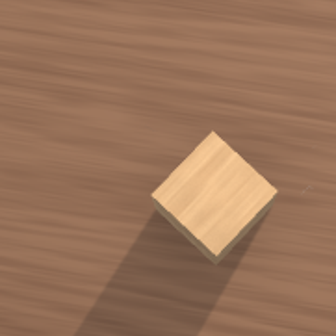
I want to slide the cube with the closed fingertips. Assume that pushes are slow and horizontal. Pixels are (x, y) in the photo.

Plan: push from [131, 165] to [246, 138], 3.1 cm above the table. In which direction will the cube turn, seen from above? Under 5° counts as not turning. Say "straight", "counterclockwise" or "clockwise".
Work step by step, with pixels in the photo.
In the photo, it goes mostly right.
The center of mass is at [214, 200].
The push's line passes above the center of mass.
Pushing right, above the center of mass, turns it clockwise.
Answer: clockwise
